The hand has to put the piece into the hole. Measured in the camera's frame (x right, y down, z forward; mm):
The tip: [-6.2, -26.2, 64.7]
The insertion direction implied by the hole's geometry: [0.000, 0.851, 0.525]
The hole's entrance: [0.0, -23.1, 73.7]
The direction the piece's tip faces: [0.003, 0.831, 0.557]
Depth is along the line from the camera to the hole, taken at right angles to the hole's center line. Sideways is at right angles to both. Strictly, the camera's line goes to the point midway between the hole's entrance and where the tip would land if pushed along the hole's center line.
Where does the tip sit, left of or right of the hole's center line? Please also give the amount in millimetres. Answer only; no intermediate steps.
Left, 6.4 mm
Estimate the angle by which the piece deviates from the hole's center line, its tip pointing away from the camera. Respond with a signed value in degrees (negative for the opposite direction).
2
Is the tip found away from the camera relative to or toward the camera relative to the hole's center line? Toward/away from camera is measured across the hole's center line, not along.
Toward
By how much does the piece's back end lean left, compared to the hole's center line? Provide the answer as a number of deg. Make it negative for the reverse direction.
0
